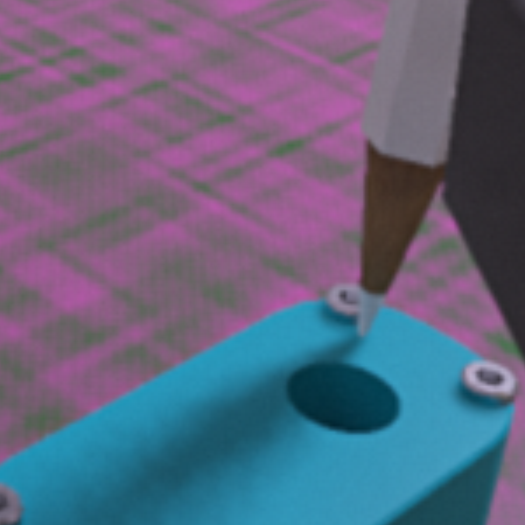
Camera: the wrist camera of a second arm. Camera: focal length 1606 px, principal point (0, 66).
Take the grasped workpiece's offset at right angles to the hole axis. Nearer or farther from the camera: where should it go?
nearer
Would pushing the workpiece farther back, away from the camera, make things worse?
Yes
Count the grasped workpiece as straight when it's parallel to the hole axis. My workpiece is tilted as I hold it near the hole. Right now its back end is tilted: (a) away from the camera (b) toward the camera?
a
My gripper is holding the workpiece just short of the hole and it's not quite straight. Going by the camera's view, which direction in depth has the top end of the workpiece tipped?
Away from the camera
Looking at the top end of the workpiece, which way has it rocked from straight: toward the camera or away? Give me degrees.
Away from the camera, 3.5°
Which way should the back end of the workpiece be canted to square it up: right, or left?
It should be canted left.
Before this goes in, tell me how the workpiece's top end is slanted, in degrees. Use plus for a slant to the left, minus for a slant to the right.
-2.9°
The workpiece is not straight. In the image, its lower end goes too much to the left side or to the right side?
left
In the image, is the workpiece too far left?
No
